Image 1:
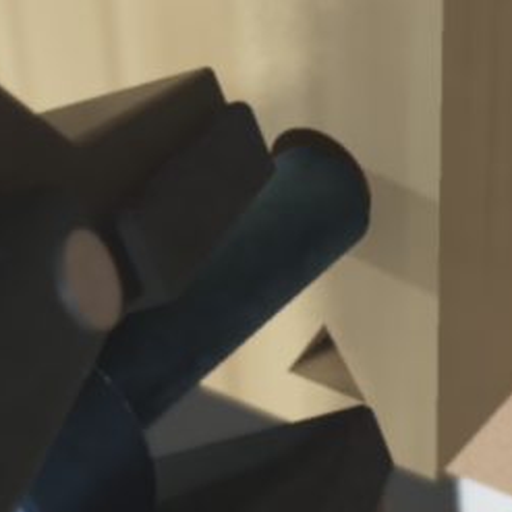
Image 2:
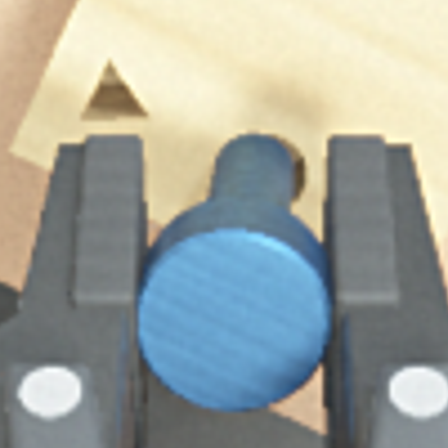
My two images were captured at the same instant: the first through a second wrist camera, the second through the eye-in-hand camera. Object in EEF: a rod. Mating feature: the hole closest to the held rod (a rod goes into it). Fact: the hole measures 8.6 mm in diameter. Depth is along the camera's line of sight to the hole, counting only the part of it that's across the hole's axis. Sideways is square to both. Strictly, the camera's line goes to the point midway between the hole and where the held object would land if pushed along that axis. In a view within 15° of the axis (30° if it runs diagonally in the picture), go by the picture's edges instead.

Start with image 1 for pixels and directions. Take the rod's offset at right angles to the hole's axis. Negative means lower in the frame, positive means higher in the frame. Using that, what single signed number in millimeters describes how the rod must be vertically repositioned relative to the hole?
+0.9 mm
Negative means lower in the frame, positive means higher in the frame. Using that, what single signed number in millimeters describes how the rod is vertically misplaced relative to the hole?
-0.9 mm
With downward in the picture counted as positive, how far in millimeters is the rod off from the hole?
+0.9 mm
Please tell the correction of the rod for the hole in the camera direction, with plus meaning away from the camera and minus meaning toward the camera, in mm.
-0.8 mm
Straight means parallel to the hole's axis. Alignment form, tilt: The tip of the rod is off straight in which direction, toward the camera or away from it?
The tip is off straight by 2° away from the camera.
